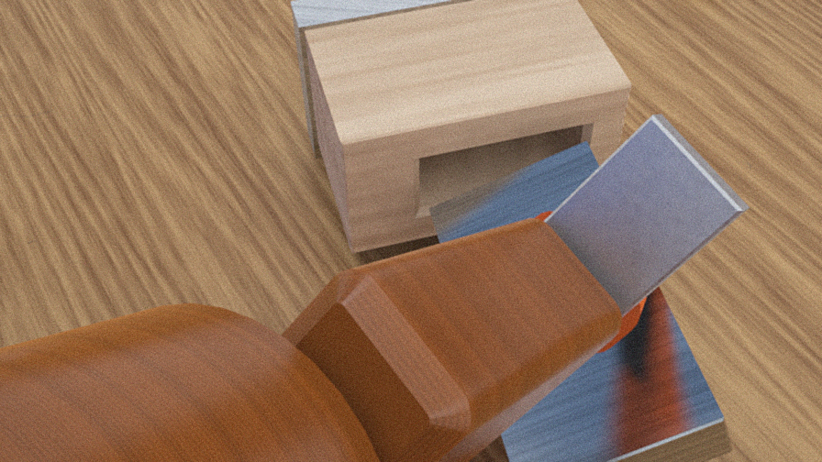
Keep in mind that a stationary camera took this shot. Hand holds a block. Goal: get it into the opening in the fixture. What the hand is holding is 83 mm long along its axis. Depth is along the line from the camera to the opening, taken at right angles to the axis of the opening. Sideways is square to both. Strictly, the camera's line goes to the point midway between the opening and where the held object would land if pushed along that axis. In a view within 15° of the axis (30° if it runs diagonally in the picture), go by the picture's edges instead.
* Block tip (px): [515, 193]
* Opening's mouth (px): [502, 171]
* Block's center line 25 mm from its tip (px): [544, 264]
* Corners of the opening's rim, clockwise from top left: [421, 163], [586, 129], [578, 178], [421, 212]
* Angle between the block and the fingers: 58 deg
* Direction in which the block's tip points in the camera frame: [-0.22, -0.74, 0.64]
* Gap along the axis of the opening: 0.92 cm
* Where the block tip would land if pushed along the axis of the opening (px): [503, 169]
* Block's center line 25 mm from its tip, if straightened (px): [548, 263]
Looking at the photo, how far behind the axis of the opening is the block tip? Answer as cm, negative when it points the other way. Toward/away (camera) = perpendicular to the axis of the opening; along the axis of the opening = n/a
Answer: -0.05
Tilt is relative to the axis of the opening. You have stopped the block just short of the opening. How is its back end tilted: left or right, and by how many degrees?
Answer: Left, 2°
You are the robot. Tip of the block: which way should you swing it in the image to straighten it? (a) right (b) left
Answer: b
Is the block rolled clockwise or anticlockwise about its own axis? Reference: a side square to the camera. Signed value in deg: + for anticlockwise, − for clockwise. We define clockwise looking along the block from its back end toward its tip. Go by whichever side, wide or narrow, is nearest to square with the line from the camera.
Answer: 2
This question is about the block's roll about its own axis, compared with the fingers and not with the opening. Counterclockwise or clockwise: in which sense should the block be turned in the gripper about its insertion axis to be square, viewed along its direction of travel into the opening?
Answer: Counterclockwise
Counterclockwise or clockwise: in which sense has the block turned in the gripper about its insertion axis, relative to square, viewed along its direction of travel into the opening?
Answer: Clockwise
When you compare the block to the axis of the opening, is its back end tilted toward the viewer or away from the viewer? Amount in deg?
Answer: Toward, 1 deg
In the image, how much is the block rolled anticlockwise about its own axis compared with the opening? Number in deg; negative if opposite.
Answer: 20
